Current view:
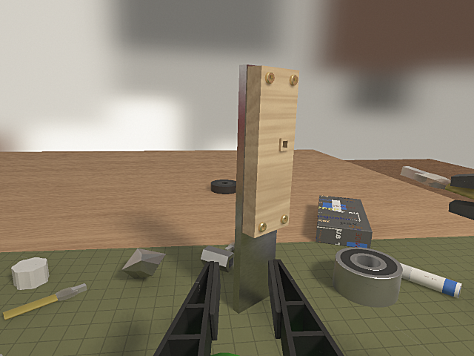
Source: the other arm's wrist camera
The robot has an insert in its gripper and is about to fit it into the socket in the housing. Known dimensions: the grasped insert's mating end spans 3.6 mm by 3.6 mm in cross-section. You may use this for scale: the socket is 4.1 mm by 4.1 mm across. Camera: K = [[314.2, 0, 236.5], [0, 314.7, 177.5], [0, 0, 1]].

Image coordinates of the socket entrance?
x=285, y=144

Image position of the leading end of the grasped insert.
x=403, y=170

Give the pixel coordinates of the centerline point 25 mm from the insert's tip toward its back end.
x=469, y=192

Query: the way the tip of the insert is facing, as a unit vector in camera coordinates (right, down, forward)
[-0.52, -0.34, 0.78]

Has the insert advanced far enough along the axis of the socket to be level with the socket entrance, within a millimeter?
No

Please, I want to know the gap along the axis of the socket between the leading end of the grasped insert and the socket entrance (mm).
64.4 mm

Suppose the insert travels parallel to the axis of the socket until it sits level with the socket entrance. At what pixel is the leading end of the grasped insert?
x=283, y=149

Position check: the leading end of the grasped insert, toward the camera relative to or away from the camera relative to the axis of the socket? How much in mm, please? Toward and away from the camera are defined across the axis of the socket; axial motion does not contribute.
Toward, 0.2 mm

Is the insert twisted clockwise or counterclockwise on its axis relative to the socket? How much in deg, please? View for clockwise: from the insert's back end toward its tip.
Hard to tell from this view: somewhere between 24° clockwise and 29° counterclockwise. I'd look again from closer, or from another side.

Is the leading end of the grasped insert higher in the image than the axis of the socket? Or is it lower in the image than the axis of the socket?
Lower

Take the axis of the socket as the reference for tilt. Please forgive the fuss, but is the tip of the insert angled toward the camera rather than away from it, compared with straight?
No

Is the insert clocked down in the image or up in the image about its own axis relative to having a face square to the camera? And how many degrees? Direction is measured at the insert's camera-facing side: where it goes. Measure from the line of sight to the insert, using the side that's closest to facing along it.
Can't tell exactly from this view: somewhere between 6° down and 59° down. I'd look again from closer, or from another side.
